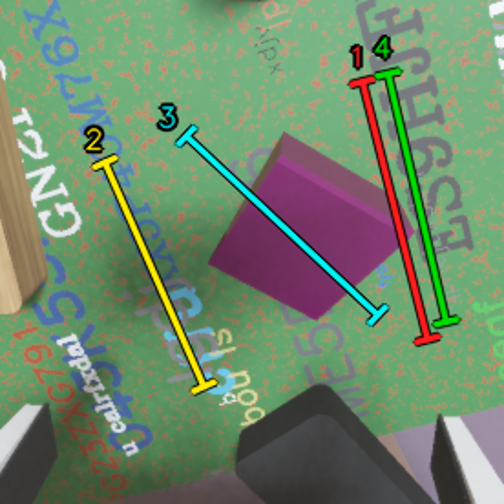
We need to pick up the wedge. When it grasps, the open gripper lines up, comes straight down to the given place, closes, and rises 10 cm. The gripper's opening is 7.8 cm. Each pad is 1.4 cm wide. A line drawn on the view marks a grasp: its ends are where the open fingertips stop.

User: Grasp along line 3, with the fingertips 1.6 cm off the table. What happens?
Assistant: It's held firmly, and lifts cleanly.
